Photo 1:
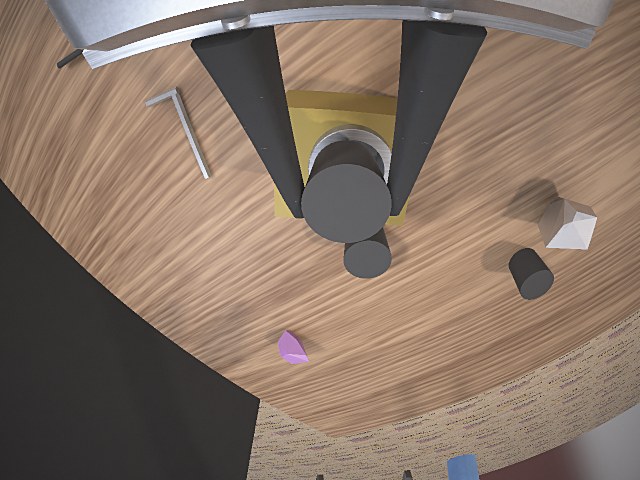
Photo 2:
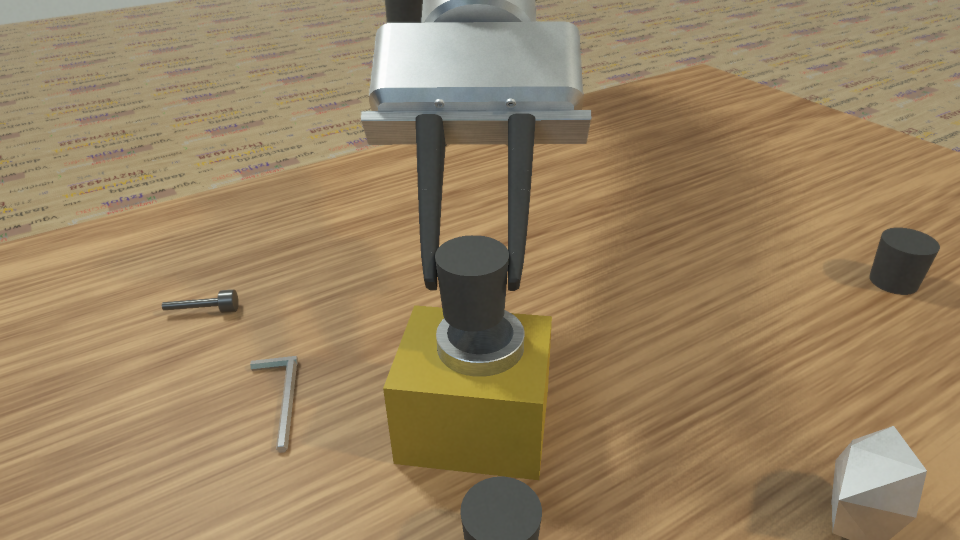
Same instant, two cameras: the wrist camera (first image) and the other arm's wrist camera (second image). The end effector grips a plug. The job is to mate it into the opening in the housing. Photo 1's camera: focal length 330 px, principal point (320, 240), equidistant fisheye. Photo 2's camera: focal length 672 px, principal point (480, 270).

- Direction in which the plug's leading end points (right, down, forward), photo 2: [0.02, 0.82, 0.57]

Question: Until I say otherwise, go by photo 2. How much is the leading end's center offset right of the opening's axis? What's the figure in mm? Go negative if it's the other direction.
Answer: -2.8

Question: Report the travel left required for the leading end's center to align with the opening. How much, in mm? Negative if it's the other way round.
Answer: -2.8
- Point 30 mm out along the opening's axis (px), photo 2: (479, 279)
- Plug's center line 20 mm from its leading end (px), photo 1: (346, 191)
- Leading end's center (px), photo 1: (345, 171)
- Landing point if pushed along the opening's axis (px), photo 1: (345, 163)
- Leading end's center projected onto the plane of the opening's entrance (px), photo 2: (474, 326)
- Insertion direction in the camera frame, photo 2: [0.02, 0.82, 0.57]
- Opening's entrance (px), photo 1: (351, 171)
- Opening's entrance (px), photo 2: (480, 332)

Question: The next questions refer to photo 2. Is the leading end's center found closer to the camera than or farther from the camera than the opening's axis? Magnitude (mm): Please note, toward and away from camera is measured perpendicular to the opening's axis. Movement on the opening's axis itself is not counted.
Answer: 4.2 mm farther
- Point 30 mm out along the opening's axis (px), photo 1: (354, 201)
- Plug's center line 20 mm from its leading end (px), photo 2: (472, 276)
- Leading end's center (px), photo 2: (473, 311)
